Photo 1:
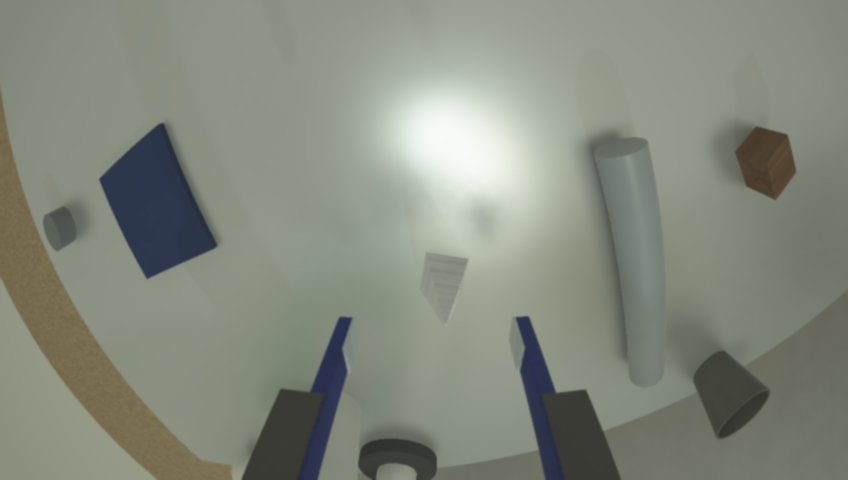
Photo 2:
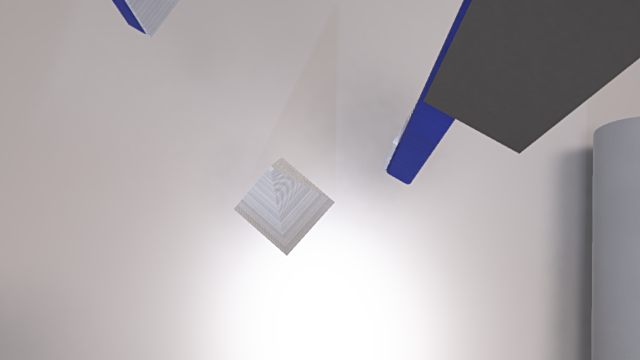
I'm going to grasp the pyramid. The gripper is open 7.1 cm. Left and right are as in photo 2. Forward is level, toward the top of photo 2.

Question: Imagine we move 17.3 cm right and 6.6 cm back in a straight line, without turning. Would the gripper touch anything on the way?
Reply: No
